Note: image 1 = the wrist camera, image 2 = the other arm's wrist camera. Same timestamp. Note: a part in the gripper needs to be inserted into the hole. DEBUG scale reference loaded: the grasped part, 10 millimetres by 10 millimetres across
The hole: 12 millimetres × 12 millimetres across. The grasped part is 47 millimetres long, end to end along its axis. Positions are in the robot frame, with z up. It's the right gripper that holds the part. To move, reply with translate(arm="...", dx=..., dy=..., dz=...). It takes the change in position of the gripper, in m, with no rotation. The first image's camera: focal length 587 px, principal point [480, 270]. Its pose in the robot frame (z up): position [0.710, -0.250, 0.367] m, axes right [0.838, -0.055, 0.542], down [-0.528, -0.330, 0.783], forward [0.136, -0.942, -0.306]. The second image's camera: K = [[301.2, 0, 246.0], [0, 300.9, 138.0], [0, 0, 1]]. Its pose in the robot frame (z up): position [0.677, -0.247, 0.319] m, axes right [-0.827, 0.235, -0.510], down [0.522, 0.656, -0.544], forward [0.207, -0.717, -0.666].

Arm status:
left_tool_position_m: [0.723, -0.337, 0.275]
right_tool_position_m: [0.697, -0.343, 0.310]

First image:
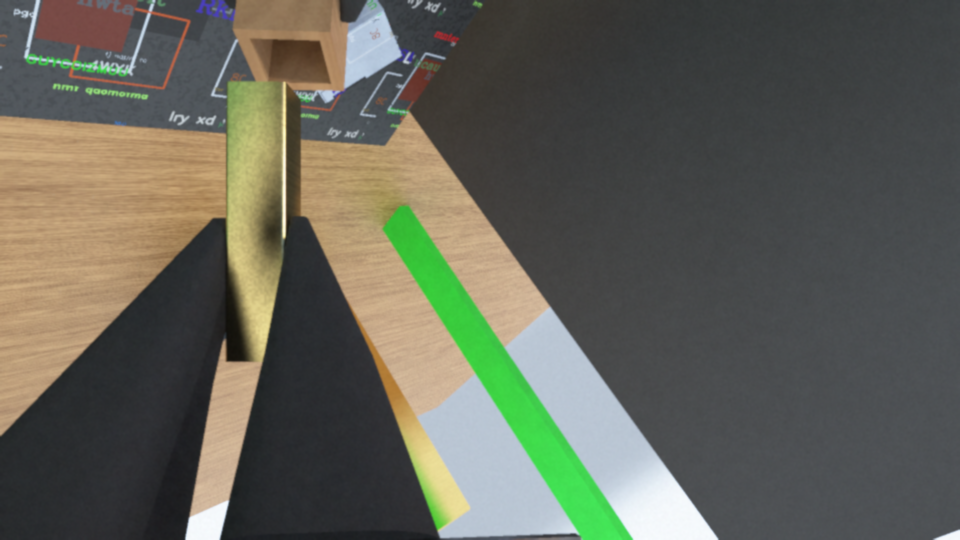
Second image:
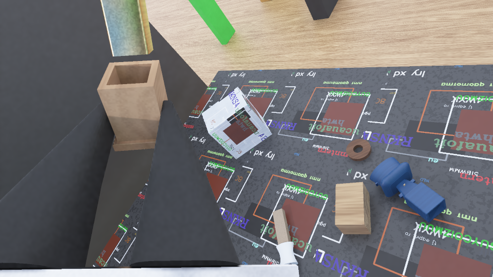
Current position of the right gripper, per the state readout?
[0.697, -0.343, 0.310]
